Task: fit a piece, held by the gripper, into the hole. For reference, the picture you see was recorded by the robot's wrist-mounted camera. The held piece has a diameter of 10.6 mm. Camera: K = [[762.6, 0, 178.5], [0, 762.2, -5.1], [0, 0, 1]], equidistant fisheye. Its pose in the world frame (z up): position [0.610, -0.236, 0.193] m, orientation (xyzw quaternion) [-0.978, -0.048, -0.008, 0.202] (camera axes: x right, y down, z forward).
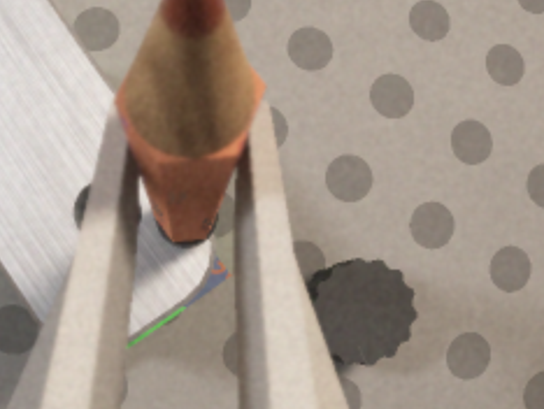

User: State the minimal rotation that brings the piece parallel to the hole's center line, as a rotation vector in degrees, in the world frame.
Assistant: [-1, 2, 0]
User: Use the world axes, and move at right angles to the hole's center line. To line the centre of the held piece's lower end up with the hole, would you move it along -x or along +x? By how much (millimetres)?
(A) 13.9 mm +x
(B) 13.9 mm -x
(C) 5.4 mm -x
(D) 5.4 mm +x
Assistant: B
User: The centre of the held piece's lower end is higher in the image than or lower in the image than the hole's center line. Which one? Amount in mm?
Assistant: 1.2 mm lower
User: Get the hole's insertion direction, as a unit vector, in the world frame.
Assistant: [0.00, 0.00, -1.00]
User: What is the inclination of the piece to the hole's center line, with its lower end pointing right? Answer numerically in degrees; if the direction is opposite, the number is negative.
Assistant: +2
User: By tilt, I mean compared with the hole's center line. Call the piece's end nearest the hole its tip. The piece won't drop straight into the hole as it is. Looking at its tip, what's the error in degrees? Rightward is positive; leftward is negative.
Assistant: +2°
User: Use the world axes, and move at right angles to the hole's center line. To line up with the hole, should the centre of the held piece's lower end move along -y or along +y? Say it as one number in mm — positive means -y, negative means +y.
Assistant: +0.1
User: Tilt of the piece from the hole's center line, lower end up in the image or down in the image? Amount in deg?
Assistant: 1 degree up
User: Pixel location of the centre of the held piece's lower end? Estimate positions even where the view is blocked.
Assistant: (186, 219)
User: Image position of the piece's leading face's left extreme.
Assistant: (162, 219)
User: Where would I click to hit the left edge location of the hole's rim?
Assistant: (73, 210)
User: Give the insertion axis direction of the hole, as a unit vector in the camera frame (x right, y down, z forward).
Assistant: [-0.03, 0.39, 0.92]
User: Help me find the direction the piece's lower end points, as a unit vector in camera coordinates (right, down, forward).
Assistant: [0.01, 0.39, 0.92]
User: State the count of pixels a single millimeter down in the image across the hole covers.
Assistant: 5.5
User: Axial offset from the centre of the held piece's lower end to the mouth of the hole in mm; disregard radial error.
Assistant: Unclear when looking along the axis: probably 0 to 9 mm. A side view would help.
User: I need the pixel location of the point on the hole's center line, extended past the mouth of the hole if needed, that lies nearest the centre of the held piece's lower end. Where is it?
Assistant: (107, 211)
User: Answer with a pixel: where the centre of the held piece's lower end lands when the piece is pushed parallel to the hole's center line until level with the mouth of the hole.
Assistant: (186, 219)
